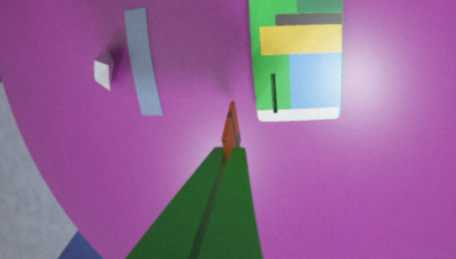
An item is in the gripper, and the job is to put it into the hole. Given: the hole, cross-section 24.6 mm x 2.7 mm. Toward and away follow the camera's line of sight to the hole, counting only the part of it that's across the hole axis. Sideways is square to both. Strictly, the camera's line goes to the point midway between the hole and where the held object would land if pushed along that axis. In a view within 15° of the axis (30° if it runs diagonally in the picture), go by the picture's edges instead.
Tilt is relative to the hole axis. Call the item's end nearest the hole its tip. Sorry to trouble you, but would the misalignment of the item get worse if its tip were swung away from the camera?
No
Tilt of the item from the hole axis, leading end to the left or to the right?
Left
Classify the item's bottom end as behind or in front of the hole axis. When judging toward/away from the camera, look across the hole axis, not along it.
Behind
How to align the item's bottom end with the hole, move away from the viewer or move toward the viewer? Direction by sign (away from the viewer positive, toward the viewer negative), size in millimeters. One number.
-14.1
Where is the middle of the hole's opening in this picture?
(274, 94)
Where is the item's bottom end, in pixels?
(236, 120)
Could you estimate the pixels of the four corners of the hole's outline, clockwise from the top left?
(270, 73), (275, 73), (277, 113), (273, 113)
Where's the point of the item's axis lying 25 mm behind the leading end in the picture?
(230, 151)
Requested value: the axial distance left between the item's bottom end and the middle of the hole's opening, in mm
18.6 mm
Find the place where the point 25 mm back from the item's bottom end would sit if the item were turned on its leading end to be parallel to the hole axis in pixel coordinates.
(224, 146)
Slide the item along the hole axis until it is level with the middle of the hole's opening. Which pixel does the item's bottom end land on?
(242, 106)
